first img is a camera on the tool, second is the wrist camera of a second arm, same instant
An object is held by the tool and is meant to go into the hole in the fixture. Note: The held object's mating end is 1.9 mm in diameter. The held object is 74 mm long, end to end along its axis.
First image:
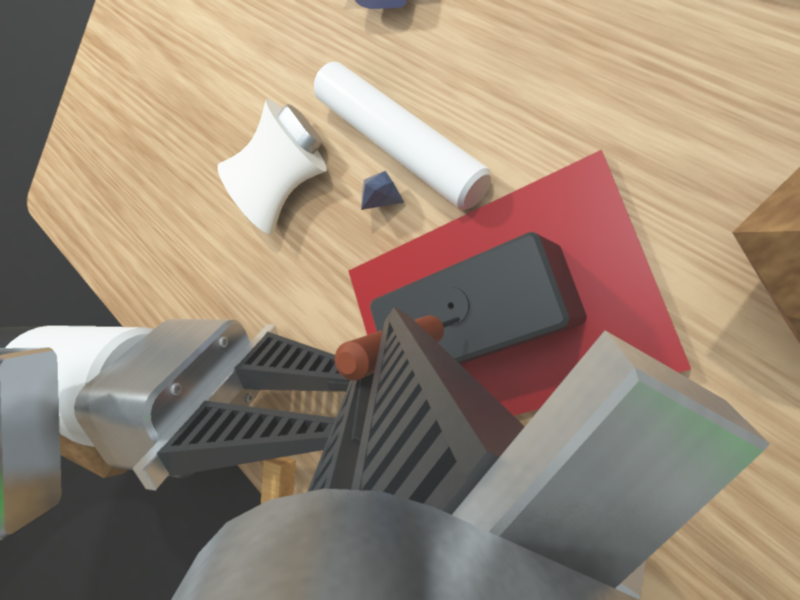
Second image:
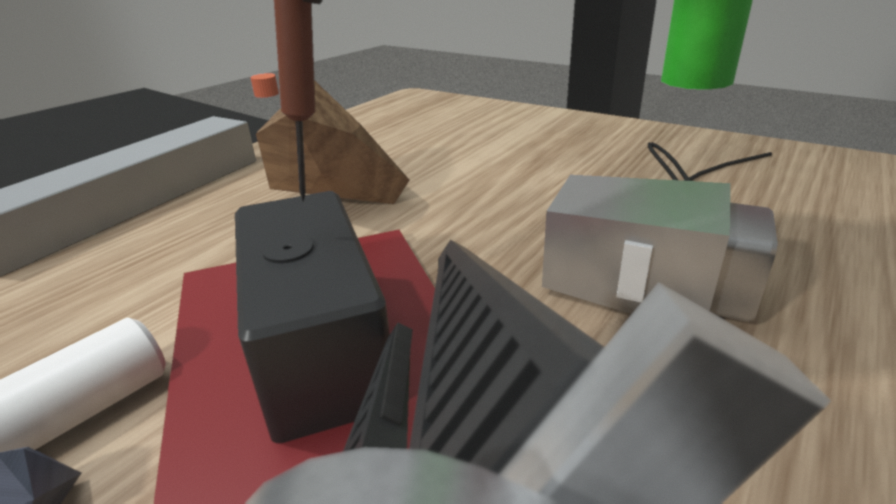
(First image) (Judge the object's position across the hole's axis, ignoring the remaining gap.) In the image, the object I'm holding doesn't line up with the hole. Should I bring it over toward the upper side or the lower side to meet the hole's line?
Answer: upper

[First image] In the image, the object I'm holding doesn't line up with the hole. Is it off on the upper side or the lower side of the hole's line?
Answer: lower

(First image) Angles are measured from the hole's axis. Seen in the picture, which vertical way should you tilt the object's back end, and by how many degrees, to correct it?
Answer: Up, 6.9°

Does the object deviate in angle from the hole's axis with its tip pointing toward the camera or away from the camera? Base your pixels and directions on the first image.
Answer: away

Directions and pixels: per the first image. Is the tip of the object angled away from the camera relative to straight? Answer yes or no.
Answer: yes

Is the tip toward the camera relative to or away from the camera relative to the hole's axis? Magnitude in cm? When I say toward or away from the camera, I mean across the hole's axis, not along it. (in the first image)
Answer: toward, 0.82 cm

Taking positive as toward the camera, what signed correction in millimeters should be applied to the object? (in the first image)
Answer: -8.2 mm
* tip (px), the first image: (459, 318)
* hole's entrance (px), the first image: (450, 305)
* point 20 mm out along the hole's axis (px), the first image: (426, 305)
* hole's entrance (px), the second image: (287, 247)
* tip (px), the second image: (303, 201)
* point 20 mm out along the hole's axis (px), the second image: (273, 183)
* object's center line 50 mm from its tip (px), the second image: (293, 16)
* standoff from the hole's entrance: 1.04 cm
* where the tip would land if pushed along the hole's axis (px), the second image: (309, 232)
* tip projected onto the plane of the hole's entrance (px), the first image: (470, 318)
